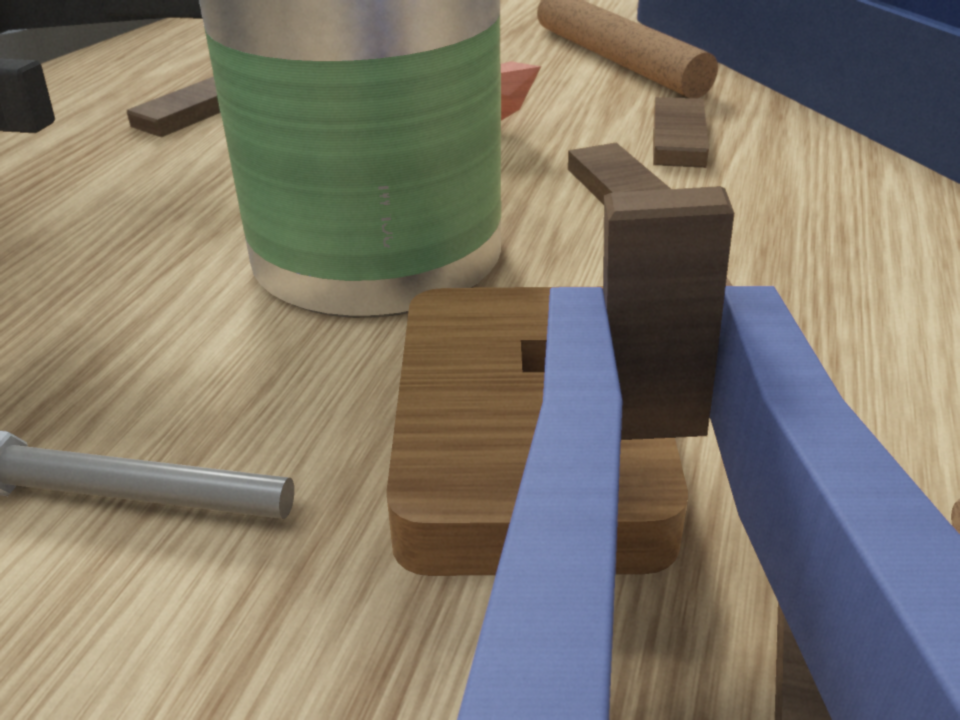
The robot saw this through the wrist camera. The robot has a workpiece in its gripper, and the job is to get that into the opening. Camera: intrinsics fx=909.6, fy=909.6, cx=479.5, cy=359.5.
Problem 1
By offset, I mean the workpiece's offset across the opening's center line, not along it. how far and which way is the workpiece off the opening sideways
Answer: 14.5 mm right
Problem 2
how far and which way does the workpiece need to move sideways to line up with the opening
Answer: 14.5 mm left
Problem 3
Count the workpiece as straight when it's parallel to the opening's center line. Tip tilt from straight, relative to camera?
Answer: 5° away from the camera.
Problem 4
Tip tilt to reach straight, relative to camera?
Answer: 5° toward the camera.
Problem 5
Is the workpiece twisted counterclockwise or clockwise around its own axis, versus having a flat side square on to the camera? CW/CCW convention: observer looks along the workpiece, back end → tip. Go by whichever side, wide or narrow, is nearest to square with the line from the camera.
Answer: counterclockwise
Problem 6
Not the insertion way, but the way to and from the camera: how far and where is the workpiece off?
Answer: 30.8 mm too close to the camera
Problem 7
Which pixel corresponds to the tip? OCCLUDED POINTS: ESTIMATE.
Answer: x=653, y=428
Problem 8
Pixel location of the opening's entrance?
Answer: x=573, y=355
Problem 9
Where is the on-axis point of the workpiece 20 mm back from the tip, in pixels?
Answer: x=659, y=328
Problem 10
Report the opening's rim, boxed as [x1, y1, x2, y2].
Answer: [520, 339, 629, 372]
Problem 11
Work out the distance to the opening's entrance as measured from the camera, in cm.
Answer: 17.5 cm
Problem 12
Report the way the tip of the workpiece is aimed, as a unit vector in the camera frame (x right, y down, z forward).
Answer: [0.08, 0.75, 0.65]
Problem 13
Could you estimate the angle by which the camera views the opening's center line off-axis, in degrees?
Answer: 54
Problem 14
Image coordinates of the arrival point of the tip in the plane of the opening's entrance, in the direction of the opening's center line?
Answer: x=647, y=474
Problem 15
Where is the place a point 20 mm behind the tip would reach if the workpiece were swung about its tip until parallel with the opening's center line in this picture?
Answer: x=666, y=321
